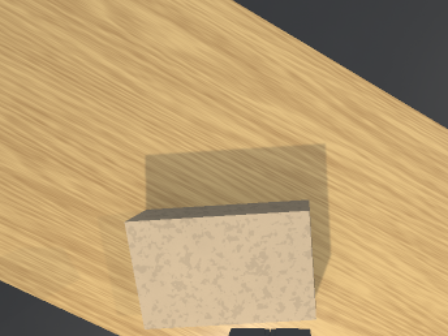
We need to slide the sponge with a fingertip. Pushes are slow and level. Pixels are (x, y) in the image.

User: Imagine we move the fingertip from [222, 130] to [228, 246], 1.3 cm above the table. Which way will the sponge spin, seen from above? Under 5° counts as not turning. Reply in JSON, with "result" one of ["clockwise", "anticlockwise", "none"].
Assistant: {"result": "none"}
